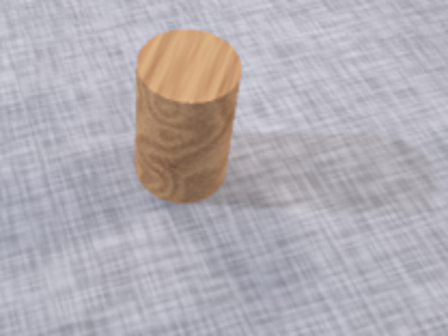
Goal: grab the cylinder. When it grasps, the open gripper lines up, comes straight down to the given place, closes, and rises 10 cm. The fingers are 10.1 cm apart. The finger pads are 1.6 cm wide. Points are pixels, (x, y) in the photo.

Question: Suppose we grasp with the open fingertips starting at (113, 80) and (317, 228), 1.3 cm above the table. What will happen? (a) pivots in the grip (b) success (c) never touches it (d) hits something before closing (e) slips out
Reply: b
